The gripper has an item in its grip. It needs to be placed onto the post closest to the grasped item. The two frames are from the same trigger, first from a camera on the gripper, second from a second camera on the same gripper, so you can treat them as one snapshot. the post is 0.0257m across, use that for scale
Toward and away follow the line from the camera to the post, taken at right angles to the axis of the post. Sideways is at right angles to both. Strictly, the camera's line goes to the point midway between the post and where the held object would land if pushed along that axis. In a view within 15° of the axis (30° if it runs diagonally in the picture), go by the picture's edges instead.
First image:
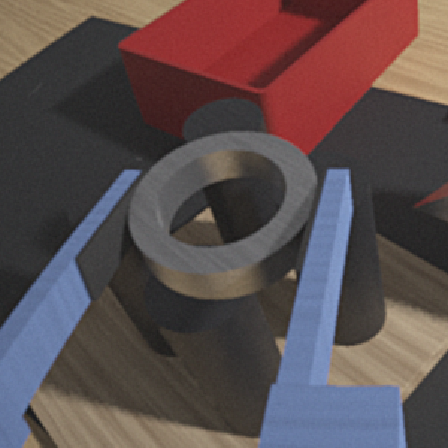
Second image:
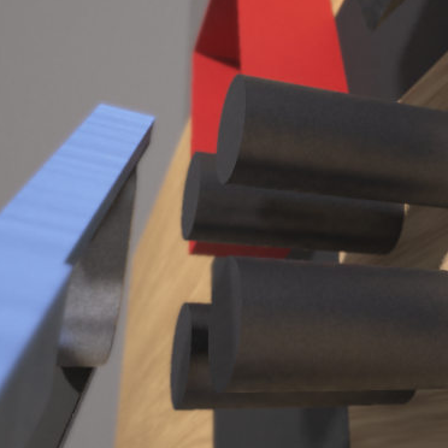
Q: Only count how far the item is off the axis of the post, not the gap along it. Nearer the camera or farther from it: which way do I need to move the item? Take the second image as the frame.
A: Farther from it.

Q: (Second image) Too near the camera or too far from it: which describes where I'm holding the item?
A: Too near the camera.

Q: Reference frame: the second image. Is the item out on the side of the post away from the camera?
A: No

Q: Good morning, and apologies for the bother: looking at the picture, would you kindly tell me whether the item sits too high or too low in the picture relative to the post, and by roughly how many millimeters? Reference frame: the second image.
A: Too high, by 12 mm

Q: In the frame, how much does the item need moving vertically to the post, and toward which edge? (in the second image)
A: 12 mm, toward the bottom edge

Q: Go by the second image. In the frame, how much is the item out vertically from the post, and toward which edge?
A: 12 mm, toward the top edge
